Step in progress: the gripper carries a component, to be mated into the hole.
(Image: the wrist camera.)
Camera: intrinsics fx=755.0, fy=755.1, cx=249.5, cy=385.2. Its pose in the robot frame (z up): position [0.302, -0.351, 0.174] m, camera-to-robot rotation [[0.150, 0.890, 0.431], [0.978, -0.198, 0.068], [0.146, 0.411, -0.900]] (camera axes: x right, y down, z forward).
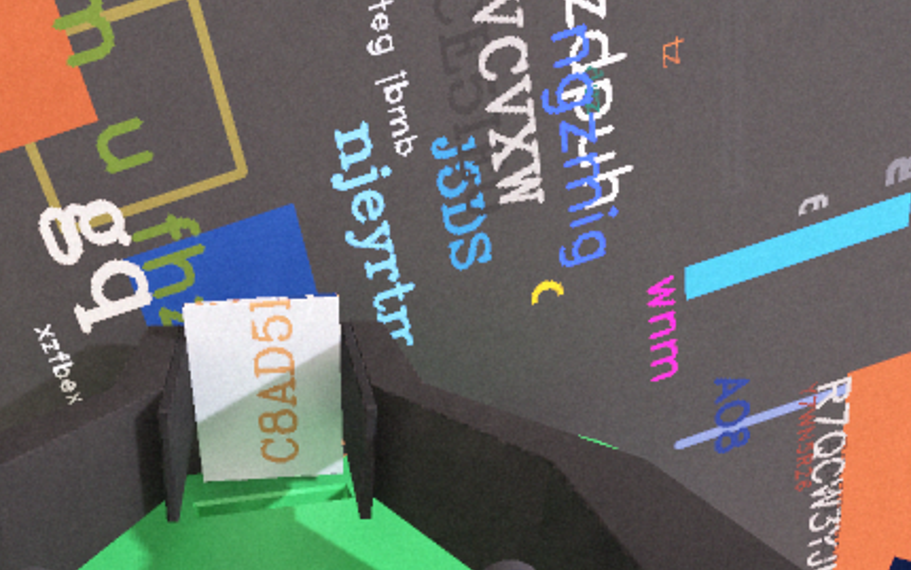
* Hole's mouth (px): (273, 500)
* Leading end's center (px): (273, 475)
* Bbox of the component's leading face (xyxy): [203, 467, 343, 482]
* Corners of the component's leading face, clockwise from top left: (204, 476), (342, 467), (343, 474), (203, 482)
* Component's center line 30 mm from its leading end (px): (260, 311)
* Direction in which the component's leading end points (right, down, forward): [0.08, 0.90, 0.43]
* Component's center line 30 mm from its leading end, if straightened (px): (265, 310)
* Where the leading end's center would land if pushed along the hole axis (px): (273, 486)
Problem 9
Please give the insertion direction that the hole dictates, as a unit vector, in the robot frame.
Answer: [1.00, -0.10, 0.00]
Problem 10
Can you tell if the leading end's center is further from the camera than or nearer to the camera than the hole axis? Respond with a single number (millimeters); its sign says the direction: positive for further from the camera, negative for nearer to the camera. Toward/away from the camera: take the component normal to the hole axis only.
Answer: 4.2
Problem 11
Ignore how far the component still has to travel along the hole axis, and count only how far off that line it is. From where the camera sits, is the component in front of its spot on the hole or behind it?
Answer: behind
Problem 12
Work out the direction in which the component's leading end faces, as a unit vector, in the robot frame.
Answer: [1.00, -0.07, -0.01]
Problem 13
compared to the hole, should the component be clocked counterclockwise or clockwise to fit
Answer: counterclockwise
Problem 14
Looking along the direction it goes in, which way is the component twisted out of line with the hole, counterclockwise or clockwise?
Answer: It's twisted 9.1° clockwise out of line.
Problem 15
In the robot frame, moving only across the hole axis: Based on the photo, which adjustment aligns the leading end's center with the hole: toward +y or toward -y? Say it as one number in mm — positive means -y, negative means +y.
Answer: 0.8
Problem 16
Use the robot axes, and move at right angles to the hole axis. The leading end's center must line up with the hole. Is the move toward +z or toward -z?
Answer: +z
